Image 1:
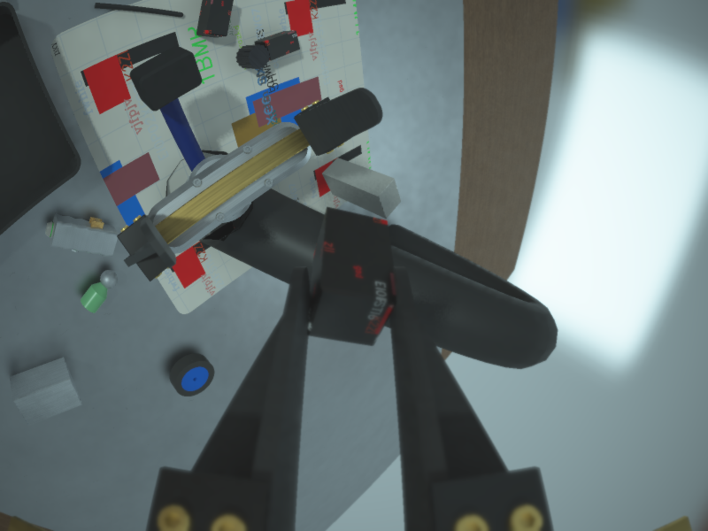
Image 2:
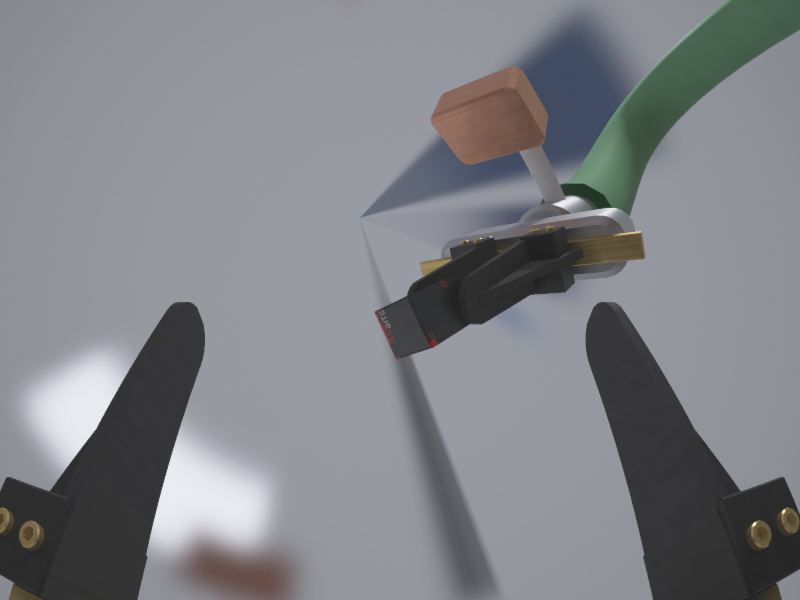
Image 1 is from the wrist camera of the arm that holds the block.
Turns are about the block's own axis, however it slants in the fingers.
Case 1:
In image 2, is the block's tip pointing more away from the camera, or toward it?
toward

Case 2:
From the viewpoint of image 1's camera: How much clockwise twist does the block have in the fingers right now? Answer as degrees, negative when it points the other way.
+15

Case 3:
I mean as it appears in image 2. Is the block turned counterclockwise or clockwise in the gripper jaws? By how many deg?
counterclockwise, 15°

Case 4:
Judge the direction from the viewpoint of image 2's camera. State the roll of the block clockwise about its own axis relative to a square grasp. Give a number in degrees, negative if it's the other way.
-15
